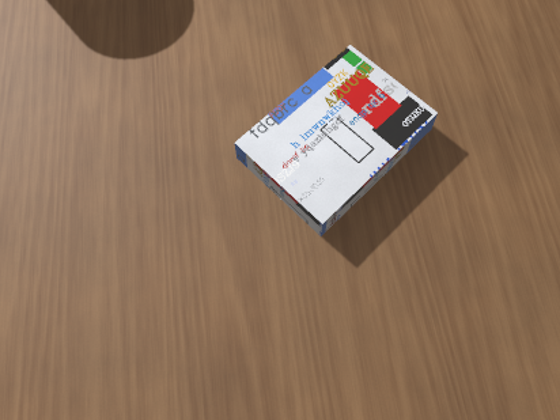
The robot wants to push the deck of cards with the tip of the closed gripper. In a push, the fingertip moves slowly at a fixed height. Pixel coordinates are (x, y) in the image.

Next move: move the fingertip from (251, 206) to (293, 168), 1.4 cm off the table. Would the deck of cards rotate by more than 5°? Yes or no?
No
